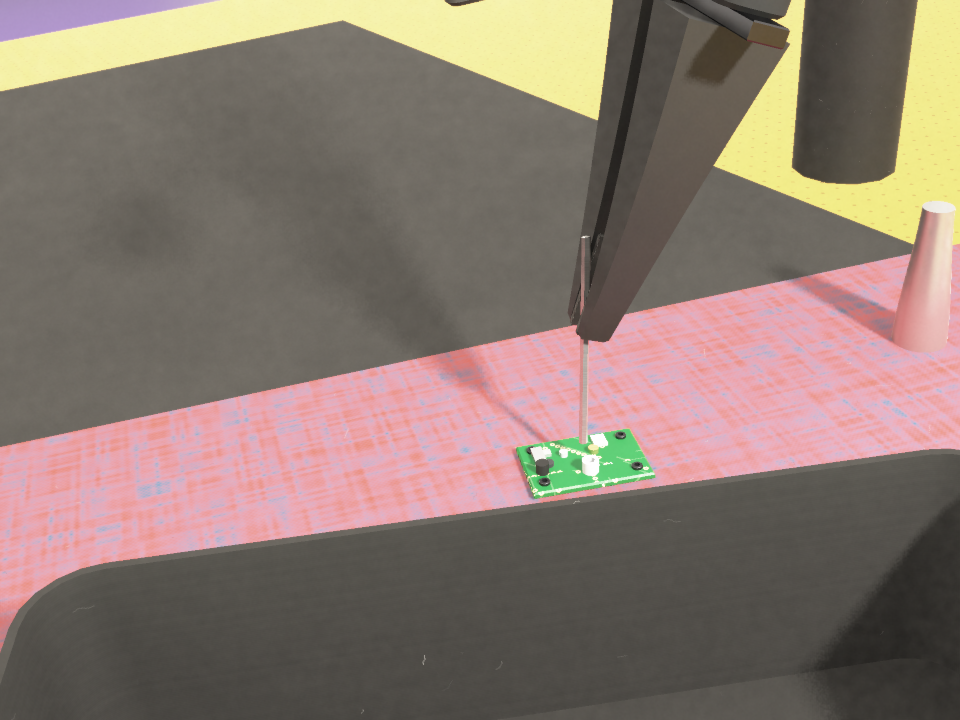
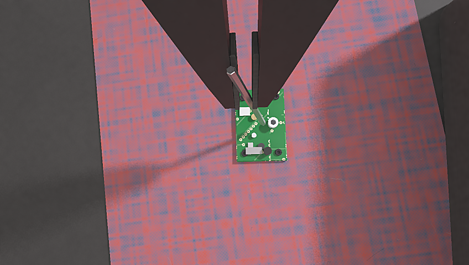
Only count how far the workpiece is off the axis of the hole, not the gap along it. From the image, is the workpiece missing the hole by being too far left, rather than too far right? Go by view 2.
Yes
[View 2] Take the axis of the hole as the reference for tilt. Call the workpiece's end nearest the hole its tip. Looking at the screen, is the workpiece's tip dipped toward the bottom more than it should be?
Yes
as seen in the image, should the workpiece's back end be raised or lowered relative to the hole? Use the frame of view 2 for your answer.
it should be lowered.
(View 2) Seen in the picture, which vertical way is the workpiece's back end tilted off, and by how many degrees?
Up, 5°
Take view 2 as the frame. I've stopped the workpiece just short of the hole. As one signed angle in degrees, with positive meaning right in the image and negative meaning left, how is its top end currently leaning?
-11°
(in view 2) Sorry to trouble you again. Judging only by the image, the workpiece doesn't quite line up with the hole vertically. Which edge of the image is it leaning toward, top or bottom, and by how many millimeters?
Bottom, 1 mm
